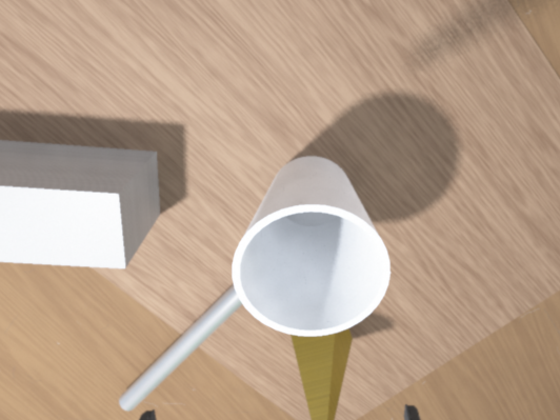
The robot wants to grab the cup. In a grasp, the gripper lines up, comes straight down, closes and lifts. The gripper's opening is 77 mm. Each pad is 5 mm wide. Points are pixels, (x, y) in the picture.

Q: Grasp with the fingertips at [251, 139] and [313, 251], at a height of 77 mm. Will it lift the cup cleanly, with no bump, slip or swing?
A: Yes.
